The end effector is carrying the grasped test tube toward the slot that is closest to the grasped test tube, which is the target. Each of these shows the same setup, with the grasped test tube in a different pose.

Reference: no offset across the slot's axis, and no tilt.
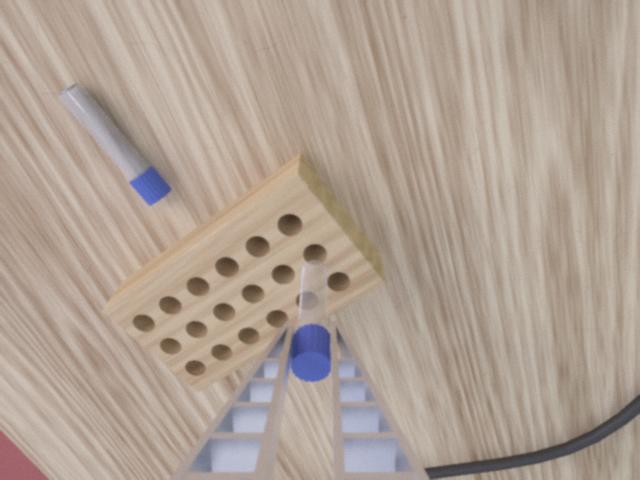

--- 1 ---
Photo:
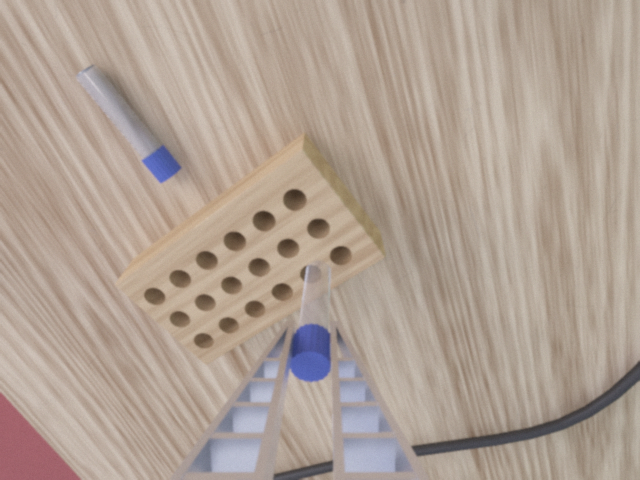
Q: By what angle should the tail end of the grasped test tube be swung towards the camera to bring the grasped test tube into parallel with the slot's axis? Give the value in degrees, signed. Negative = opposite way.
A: 0
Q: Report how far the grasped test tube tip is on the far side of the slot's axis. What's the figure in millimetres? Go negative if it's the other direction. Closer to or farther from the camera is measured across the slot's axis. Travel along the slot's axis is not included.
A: 4.9
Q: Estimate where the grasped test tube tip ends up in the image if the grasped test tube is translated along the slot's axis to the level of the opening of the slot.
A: (319, 238)

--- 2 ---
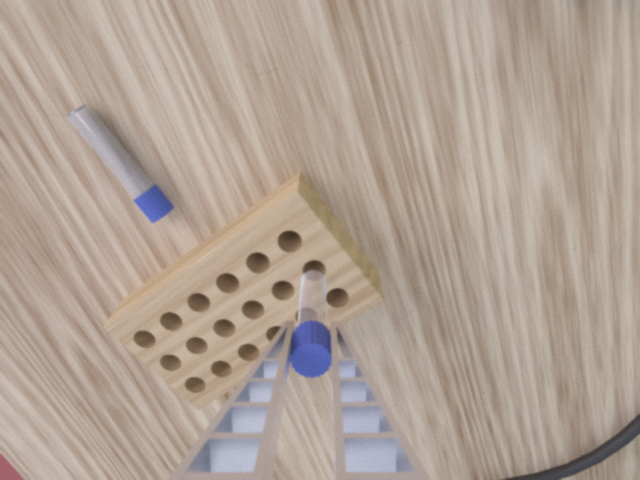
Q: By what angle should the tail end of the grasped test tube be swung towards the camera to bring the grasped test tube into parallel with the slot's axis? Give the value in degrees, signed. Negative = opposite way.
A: -5
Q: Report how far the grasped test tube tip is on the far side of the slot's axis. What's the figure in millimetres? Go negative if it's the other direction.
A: -2.3
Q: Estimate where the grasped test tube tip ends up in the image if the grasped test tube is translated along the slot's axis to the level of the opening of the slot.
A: (314, 265)
